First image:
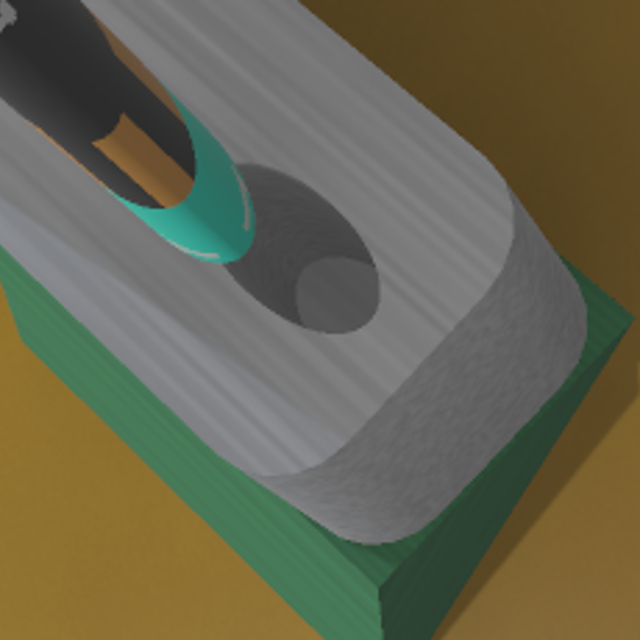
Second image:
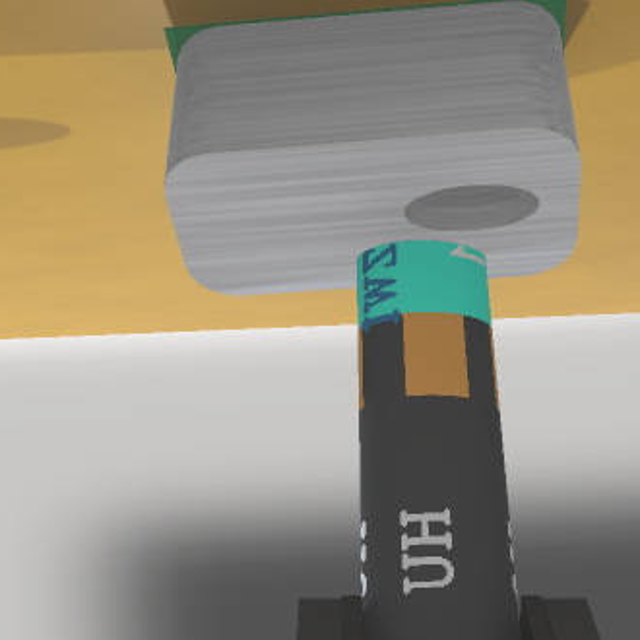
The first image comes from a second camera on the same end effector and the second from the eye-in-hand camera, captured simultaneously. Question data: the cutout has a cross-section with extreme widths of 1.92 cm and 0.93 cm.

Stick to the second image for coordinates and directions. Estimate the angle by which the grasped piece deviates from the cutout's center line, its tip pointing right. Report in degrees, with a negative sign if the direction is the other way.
0
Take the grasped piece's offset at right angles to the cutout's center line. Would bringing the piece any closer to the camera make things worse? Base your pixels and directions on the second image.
No
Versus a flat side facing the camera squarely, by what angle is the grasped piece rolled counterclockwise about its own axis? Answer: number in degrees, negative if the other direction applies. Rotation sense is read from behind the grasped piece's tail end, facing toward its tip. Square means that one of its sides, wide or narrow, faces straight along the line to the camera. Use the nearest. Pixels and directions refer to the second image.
-5
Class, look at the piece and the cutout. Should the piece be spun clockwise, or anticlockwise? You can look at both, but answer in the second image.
anticlockwise
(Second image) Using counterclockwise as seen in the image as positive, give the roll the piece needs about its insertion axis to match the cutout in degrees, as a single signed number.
6
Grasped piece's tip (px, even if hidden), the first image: x=181, y=180
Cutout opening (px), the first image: x=287, y=247
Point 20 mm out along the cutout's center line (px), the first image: x=198, y=159
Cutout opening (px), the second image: x=471, y=208
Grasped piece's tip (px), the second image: x=420, y=255
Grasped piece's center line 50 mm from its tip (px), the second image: x=438, y=573
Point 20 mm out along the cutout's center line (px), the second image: x=481, y=317
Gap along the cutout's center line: 6.6 mm
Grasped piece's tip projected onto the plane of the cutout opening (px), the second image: x=419, y=220
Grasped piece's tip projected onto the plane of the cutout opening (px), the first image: x=211, y=208
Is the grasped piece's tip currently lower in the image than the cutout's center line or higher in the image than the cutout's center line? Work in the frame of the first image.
Higher
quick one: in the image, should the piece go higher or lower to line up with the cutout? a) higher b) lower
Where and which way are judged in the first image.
b
